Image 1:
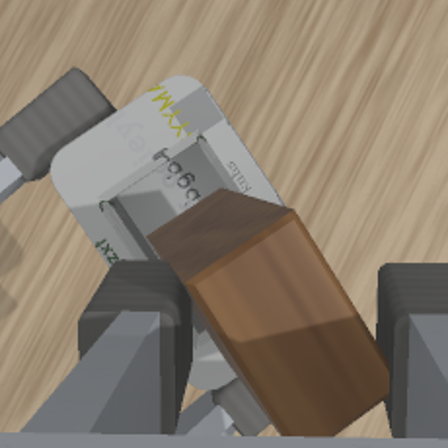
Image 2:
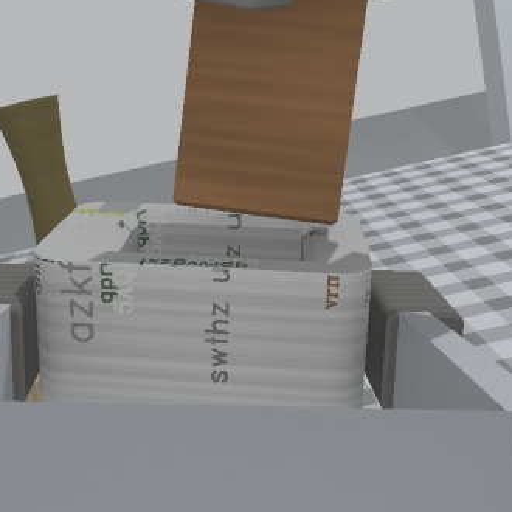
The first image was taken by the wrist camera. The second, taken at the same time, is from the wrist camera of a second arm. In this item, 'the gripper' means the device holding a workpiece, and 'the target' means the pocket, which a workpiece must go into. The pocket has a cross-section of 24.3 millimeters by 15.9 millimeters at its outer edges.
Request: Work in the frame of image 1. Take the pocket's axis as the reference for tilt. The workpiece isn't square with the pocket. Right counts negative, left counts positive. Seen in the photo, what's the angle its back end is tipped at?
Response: -11°
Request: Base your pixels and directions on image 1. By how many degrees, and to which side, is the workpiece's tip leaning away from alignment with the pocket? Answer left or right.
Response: 11 degrees, left
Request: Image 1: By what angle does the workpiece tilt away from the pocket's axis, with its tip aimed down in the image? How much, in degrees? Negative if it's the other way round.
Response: +1
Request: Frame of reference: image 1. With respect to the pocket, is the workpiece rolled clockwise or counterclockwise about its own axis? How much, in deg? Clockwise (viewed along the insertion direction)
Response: 2° clockwise
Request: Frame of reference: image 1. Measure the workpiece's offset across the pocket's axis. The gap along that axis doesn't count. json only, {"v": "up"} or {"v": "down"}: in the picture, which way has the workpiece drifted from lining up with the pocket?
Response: {"v": "down"}
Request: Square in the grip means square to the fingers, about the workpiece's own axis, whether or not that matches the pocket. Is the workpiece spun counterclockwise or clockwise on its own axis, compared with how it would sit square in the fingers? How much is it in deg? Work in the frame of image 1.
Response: 33° counterclockwise
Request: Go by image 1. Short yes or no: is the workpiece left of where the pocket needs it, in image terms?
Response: No
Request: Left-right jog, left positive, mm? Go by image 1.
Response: 4 mm
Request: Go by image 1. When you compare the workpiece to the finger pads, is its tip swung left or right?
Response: left
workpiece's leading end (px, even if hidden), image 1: (221, 272)
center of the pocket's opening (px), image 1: (197, 239)
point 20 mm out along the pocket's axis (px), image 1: (189, 259)
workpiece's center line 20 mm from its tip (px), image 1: (248, 294)
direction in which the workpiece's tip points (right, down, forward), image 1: [-0.21, 0.00, 0.98]
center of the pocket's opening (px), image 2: (214, 233)
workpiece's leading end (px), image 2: (256, 210)
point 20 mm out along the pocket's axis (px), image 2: (216, 87)
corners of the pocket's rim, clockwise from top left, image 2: (138, 212), (302, 219), (304, 257), (114, 247)
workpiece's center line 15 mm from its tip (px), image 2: (270, 100)
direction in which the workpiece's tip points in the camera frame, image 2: [-0.11, 0.99, 0.10]
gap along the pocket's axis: 3 mm
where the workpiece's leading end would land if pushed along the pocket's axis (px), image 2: (255, 233)
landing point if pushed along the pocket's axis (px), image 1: (222, 268)
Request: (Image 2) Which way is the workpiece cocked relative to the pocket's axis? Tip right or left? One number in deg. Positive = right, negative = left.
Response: -6
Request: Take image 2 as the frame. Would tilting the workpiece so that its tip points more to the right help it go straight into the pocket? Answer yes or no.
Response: yes
